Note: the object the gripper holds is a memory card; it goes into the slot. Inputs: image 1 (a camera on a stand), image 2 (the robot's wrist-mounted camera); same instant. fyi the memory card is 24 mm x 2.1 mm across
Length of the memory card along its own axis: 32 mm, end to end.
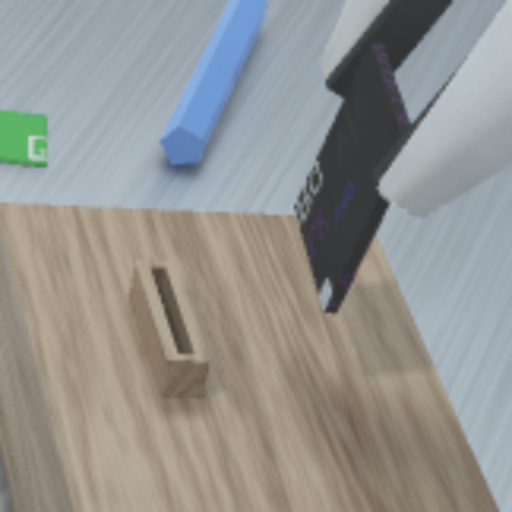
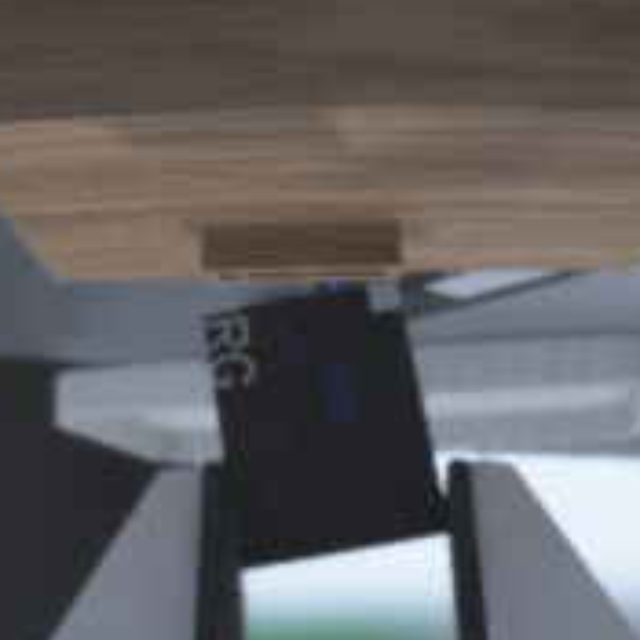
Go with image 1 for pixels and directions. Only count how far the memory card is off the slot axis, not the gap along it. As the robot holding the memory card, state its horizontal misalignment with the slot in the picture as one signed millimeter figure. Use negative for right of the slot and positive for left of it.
-19.2 mm
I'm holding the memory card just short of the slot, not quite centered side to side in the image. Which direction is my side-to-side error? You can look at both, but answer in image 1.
Rightward.
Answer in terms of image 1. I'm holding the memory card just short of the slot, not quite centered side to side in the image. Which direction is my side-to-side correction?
Leftward.
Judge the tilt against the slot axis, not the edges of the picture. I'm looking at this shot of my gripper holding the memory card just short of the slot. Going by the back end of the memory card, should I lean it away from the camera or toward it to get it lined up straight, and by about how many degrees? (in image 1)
Away from the camera, 6°
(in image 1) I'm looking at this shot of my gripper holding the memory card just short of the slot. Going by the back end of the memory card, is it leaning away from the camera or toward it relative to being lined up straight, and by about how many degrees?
Toward the camera, 6°
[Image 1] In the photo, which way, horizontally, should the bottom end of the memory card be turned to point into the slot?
Right
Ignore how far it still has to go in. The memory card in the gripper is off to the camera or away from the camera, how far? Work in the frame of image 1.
Away from the camera, 5.8 mm.
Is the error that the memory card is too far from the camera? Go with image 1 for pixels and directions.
Yes
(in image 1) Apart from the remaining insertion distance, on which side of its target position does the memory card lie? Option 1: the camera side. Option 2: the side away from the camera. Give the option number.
2
